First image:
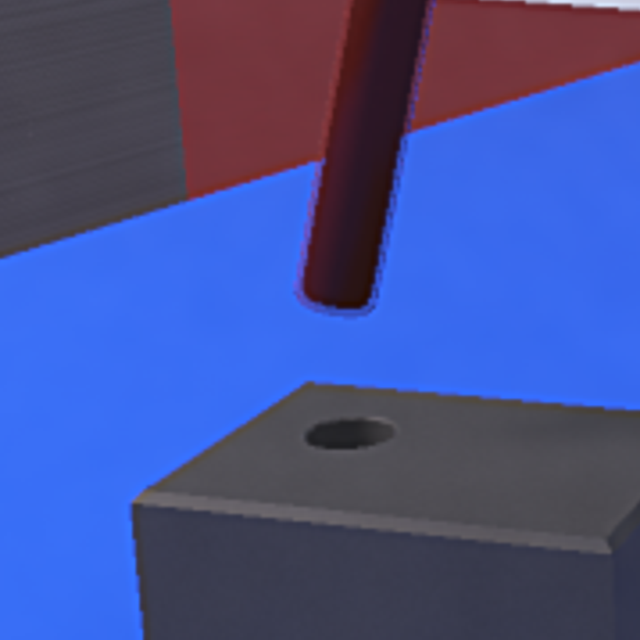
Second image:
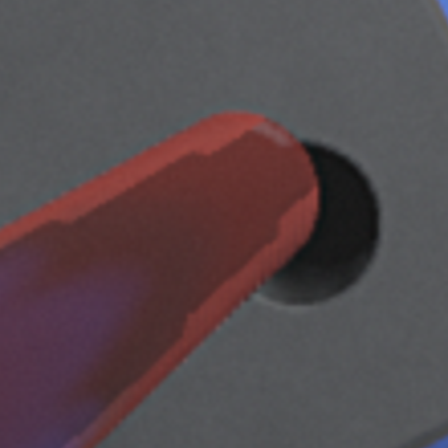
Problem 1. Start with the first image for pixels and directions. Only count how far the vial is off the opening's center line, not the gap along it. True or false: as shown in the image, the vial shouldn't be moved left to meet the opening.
True

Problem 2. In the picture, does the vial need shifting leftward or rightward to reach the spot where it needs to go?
It needs shifting rightward.

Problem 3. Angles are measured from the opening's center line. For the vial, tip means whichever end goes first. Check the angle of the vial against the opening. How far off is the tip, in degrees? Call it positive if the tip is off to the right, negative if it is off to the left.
-14°

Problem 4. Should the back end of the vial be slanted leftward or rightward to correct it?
It should be slanted leftward.

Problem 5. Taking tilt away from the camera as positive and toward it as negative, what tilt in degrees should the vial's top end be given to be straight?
+3°

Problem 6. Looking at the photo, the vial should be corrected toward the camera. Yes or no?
No

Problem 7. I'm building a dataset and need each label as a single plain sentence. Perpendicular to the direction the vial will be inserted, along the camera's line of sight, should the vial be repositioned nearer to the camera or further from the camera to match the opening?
It should be repositioned further from the camera.

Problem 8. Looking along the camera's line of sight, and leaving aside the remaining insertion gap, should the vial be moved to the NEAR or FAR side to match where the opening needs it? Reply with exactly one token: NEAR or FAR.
FAR
